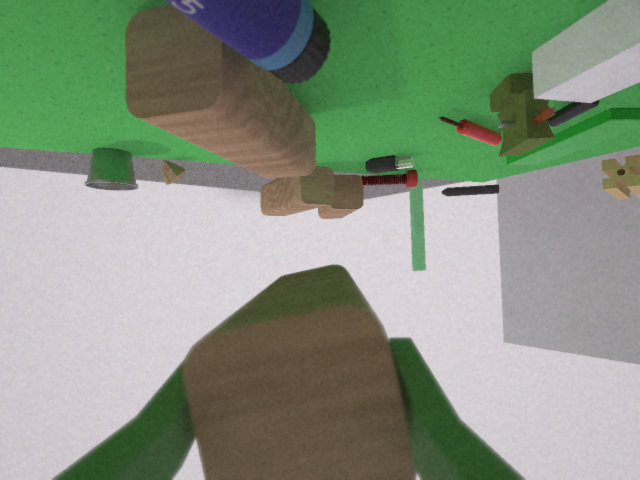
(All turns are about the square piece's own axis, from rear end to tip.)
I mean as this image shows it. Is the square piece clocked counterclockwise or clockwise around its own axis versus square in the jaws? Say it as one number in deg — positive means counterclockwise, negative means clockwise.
12
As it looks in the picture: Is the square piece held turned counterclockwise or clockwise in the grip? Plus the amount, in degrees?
Counterclockwise, 12°
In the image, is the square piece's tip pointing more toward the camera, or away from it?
Away
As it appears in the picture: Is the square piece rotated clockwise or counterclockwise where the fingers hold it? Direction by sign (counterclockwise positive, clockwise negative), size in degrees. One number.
12
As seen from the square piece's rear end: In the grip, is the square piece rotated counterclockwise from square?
Yes
